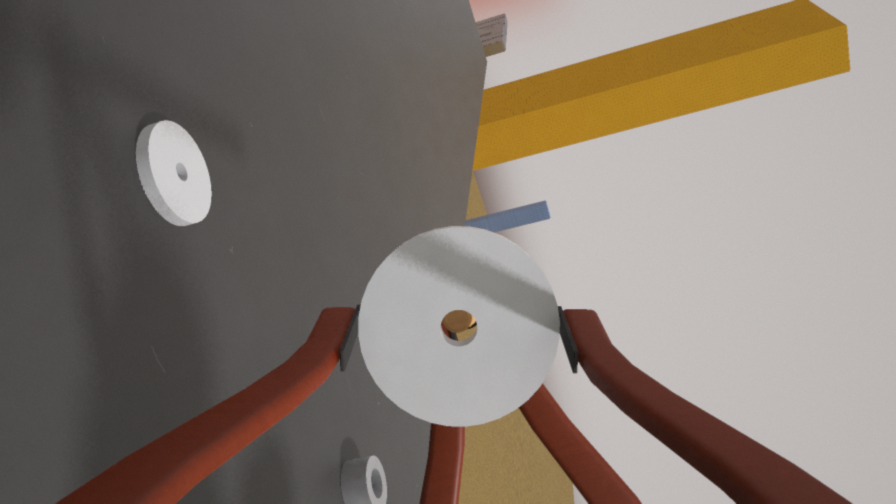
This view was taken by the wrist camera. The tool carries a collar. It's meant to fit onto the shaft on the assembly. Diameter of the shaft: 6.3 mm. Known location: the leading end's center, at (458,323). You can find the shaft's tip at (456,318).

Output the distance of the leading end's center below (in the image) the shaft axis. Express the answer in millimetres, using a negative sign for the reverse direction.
0.8

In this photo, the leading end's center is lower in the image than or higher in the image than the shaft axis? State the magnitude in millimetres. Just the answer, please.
0.8 mm lower

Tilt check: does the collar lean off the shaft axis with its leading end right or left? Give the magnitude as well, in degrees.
4.9° left

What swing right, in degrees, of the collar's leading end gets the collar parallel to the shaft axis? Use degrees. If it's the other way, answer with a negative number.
4.9

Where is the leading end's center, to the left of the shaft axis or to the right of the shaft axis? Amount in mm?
0.9 mm right

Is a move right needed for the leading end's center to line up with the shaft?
No

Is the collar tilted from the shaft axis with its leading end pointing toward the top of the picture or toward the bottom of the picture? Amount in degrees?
7.1° up

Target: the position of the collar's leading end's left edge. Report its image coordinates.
(361,324)

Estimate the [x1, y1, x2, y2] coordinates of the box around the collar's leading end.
[362, 226, 555, 417]

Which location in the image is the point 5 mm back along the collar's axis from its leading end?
(458,327)

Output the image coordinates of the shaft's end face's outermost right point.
(468,318)

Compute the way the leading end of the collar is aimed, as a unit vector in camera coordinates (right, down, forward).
[0.02, -0.09, 1.00]

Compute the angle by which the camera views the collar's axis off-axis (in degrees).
10.3

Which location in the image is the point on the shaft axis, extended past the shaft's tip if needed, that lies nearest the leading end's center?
(454,319)

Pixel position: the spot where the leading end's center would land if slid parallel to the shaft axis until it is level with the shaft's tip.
(460,321)
